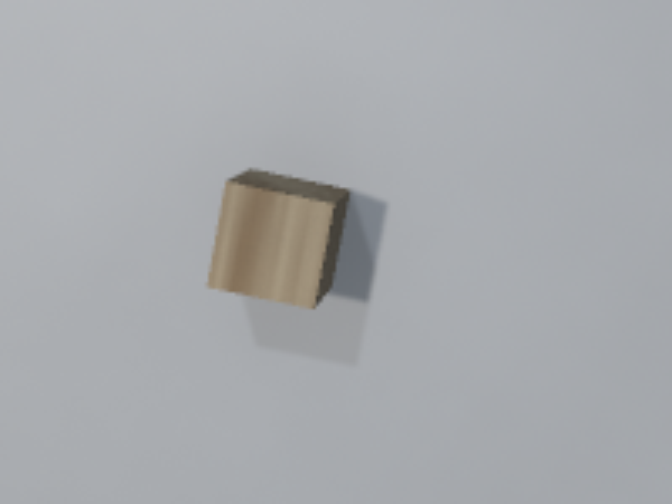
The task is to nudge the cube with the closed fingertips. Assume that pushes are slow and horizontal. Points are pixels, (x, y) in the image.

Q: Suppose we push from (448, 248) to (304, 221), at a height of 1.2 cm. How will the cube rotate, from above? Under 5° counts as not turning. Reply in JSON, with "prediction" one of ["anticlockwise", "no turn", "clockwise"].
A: {"prediction": "anticlockwise"}
